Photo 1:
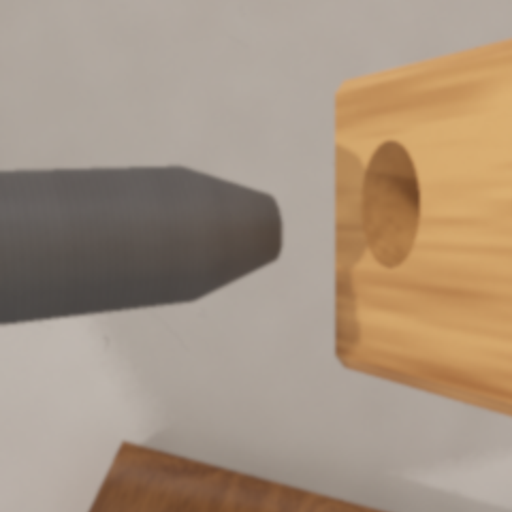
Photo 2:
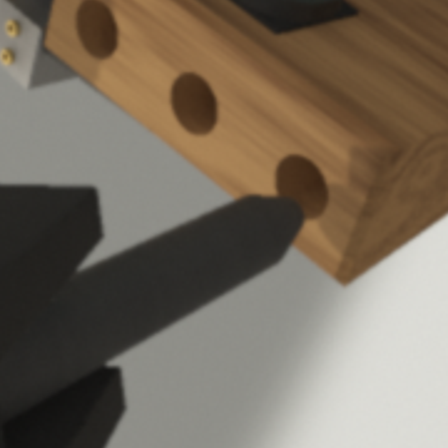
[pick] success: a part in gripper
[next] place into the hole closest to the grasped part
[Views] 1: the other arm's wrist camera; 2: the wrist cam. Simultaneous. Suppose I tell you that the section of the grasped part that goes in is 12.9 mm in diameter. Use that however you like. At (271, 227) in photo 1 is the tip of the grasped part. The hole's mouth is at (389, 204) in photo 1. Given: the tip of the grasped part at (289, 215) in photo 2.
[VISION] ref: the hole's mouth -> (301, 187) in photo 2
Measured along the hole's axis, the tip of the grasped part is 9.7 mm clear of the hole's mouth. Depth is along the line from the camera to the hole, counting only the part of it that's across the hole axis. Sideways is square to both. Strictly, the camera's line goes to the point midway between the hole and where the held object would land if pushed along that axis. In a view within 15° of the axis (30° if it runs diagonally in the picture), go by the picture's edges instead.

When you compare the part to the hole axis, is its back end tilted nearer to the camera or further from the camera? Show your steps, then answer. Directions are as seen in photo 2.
If it were straight, the part would be seen about 49° from end-on
It's seen about 45° from end-on
Its back end leans 49 - 45 = 4° nearer to the camera, so its tip points further from the camera
Answer: nearer
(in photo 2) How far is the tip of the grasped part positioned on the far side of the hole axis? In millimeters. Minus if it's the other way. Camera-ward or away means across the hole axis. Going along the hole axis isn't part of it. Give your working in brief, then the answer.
Photo 2: tip at (289, 215), hole at (301, 187)
Photo 1: tip at (271, 227), hole at (389, 204)
Let g be the gap along the axis, d the offset away from photo 2's camera, and s the offset downward in photo 2
s ≈ 3.5 mm
In photo 2 it looks 3.7 mm out along the axis: 0.74 g + 0.67 d - 0.01 s = 3.7
In photo 1 it looks 11.2 mm out along the axis: 0.9 g - 0.24 d + 0.37 s = 11.2
Solving: g = 9.6 mm, d = -5.1 mm
Answer: -5.1
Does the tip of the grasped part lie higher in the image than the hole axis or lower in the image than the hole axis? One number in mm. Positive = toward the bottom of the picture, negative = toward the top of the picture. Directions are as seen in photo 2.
3.5
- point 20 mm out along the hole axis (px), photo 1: (172, 202)
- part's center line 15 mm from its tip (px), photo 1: (94, 240)
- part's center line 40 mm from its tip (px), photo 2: (86, 319)
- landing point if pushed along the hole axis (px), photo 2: (326, 194)
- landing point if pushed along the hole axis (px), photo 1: (364, 226)
